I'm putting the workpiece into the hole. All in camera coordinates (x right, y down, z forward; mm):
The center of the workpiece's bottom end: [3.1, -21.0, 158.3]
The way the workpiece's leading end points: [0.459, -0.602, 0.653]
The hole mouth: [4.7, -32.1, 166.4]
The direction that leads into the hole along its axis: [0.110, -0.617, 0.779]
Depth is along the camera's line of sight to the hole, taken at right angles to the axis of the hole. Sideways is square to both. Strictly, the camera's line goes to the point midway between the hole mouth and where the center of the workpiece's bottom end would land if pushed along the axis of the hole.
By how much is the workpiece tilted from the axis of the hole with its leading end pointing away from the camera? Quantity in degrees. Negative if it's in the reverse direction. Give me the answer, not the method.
-7
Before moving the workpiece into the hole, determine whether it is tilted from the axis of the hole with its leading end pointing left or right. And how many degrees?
Right, 20°
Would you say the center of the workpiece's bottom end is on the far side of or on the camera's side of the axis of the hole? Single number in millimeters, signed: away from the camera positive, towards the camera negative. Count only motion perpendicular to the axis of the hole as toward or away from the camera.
4
